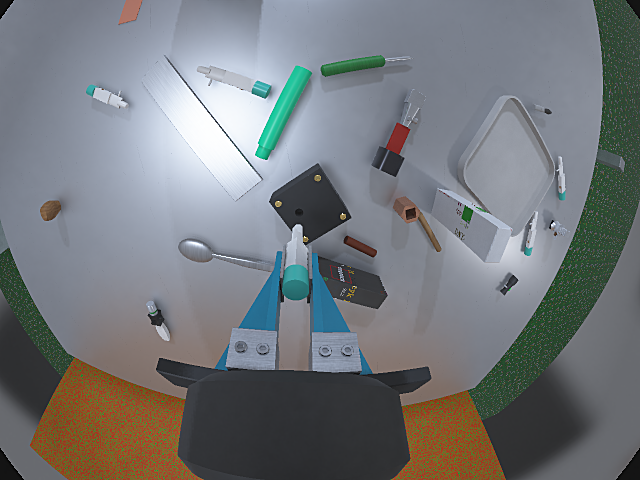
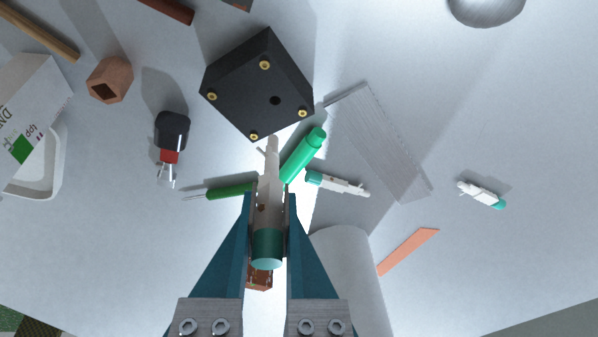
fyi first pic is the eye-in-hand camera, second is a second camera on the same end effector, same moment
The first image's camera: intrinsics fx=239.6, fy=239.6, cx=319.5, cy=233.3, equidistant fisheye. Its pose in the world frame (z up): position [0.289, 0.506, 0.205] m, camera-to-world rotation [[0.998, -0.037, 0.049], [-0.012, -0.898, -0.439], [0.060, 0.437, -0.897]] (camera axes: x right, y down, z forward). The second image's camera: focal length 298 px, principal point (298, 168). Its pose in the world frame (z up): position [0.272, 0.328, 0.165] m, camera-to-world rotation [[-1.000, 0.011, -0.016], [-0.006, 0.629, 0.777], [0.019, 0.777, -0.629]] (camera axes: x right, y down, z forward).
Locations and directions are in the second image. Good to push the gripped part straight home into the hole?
Yes. It's lined up and straight, so guide it straight in.
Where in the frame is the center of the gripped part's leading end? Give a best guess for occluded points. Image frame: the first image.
(298, 227)
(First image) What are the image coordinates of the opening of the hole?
(299, 212)
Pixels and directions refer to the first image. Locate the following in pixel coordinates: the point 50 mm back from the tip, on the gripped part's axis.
(296, 268)
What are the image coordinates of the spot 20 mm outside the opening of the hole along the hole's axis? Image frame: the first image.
(298, 222)
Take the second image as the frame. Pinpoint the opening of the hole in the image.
(275, 100)
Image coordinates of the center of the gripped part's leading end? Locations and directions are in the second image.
(273, 137)
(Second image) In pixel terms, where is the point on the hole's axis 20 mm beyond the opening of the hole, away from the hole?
(273, 124)
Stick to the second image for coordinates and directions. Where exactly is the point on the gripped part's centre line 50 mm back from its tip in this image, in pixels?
(269, 223)
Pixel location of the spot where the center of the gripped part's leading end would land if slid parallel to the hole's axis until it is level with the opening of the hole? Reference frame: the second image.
(275, 101)
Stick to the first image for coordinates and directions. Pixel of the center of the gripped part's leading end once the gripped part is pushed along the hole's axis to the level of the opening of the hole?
(299, 212)
